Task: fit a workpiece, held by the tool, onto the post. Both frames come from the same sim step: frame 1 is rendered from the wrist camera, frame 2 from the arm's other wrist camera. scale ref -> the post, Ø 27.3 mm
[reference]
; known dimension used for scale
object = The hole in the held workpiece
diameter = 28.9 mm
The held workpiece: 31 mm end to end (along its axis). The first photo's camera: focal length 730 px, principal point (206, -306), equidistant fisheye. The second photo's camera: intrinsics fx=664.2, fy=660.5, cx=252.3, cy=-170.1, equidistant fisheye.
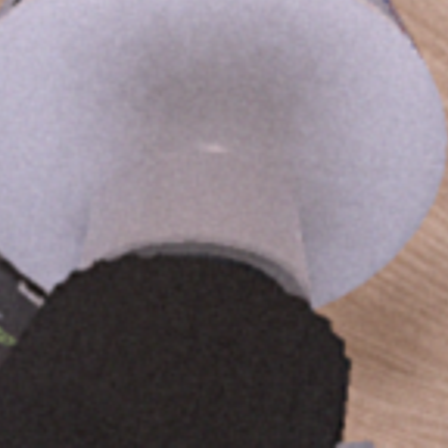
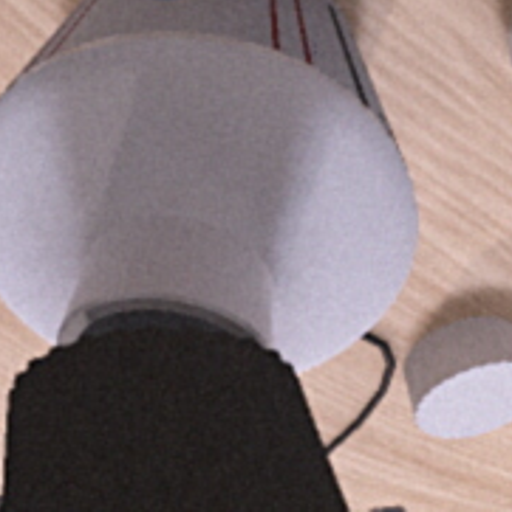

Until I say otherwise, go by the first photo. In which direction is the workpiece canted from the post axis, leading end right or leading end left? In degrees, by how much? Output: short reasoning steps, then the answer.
Leading end at (191, 359)
10 mm back along its center line: (166, 424)
If it were straight, that would be at (188, 430)
The difference has a component of 22.0 px left
At about 10.39 px/mm, that's 22.0 / 10.39 = 2.1 mm
Its rear end leans asin(2.1 / 10) = 12° that way, so its leading end points right
=> Right, 12°
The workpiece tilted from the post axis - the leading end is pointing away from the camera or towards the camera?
Away
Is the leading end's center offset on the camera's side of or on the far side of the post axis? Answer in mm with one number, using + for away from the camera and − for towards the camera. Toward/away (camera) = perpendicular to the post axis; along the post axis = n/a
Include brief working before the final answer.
The first photo: leading end at (191, 359), post at (192, 313)
The second photo: leading end at (156, 409), post at (163, 367)
Let g be the gap along the axis, d the offset away from the first photo's camera, and s the offset to the right in the first photo
s ≈ 0.0 mm
In the first photo it looks 5.6 mm out along the axis: 0.77 g + 0.64 d = 5.6
In the second photo it looks 5.6 mm out along the axis: 0.77 g - 0.64 d + 0.09 s = 5.6
Solving: g = 7.3 mm, d = 0.0 mm
=> 0.0
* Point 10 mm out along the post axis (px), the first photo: (190, 378)
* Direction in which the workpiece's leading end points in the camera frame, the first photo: [0.22, 0.05, 0.98]
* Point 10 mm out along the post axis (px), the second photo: (153, 426)
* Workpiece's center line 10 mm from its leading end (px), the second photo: (166, 477)
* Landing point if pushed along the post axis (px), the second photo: (163, 367)
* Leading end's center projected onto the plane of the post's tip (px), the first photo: (192, 313)
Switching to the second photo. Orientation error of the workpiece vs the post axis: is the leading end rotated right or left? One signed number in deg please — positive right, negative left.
-13
